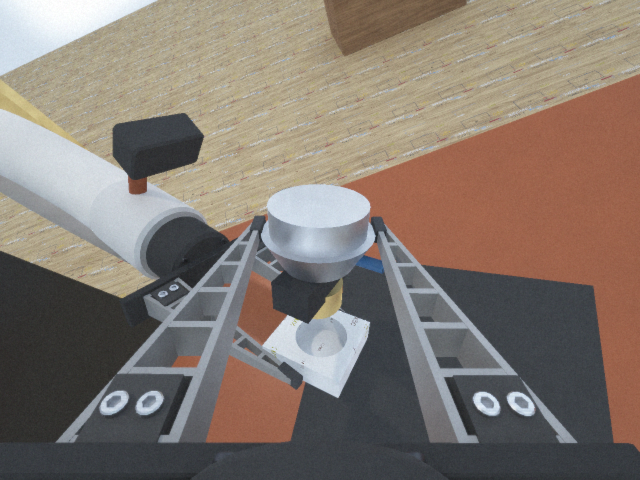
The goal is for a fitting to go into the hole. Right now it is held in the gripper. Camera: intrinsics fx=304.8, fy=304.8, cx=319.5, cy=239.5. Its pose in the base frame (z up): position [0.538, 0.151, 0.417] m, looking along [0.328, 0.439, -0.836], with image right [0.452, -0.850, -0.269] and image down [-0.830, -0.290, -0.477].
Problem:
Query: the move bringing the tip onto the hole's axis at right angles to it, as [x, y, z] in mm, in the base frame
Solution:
[-2.1, -4.9, 1.3]

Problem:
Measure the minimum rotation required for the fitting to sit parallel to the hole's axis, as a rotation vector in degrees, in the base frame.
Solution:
[0, -1, 0]

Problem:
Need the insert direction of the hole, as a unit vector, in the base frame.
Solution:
[-0.53, 0.00, -0.85]

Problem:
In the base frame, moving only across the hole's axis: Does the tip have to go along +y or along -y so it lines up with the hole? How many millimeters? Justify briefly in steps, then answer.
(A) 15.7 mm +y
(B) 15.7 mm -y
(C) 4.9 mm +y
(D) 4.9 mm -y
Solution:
Move right ≈ 2.9 mm, along [0.44, -0.86, -0.28]
Move to the far side ≈ -4.7 mm, along [0.72, 0.52, -0.46]
y: 2.9 × -0.86 + -4.7 × 0.52 = -4.9 mm
=> D

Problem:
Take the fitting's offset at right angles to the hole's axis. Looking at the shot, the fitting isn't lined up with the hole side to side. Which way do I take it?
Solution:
Right

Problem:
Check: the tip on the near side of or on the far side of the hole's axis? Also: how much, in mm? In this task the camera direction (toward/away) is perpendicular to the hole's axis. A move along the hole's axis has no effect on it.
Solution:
4.7 mm to the far side

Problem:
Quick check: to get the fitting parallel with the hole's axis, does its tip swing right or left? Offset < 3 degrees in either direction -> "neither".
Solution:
neither

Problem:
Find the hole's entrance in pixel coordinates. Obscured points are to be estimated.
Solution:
(321, 335)

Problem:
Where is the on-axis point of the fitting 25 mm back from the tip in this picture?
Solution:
(317, 268)

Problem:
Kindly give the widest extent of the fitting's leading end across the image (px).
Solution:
46

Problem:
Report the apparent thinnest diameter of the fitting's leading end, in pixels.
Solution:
32

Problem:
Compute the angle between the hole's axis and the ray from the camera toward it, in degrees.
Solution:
41

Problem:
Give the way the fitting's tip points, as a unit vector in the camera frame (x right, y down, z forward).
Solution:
[-0.02, 0.85, 0.52]

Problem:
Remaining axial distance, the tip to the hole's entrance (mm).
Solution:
23.3 mm

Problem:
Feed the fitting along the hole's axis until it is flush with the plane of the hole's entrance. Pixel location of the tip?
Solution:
(316, 329)

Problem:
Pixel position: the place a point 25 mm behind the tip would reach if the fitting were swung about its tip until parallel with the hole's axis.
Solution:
(317, 268)
